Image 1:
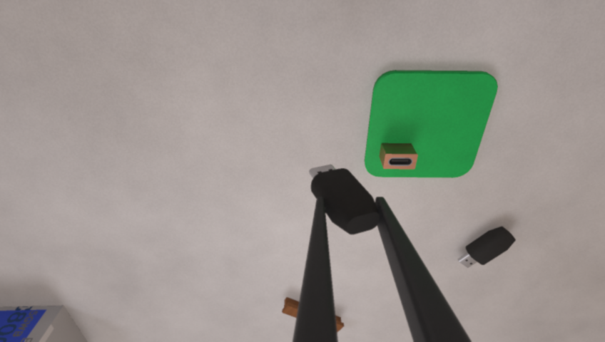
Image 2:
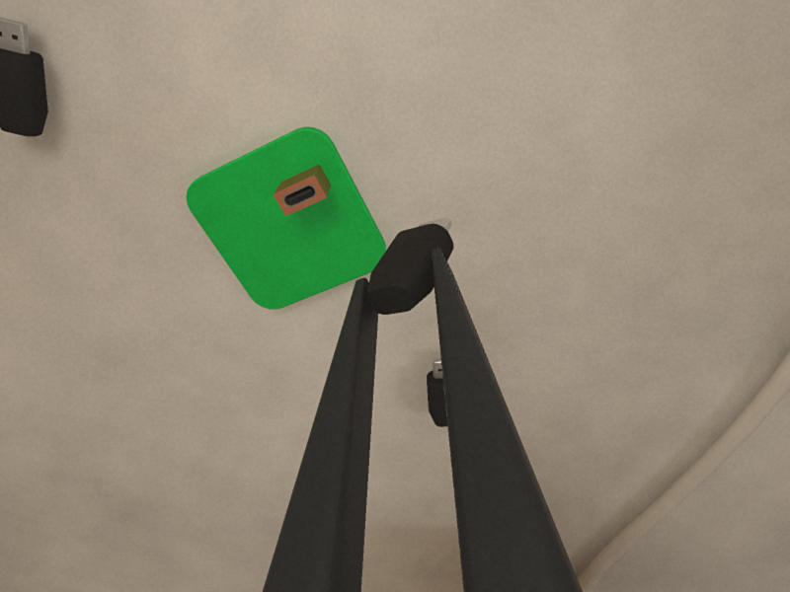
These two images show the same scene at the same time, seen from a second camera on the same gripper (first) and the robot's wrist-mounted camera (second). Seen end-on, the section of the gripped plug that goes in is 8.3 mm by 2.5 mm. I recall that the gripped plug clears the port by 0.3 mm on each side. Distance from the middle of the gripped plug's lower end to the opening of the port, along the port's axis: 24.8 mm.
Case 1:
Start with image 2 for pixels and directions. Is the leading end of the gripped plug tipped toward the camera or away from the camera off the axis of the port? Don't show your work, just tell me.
Toward

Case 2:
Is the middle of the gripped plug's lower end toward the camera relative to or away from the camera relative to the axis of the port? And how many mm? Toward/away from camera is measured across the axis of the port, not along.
Toward, 11.1 mm

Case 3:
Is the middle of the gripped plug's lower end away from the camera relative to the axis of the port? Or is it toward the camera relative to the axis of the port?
Toward

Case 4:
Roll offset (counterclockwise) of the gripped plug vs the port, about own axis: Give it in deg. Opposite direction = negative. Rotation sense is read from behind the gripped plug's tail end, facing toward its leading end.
0

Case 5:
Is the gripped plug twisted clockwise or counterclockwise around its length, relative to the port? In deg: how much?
0 degrees
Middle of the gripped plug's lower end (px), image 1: (320, 169)
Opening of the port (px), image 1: (400, 161)
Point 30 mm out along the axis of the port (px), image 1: (422, 210)
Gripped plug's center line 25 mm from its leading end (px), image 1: (359, 218)
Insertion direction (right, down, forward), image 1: [0.01, -0.54, 0.84]
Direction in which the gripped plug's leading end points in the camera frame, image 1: [-0.35, -0.51, 0.78]
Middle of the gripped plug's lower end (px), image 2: (435, 225)
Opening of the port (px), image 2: (299, 195)
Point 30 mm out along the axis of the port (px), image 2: (274, 246)
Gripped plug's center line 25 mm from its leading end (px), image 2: (394, 293)
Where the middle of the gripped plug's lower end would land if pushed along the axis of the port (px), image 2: (432, 186)
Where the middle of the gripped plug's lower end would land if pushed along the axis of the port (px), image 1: (318, 133)
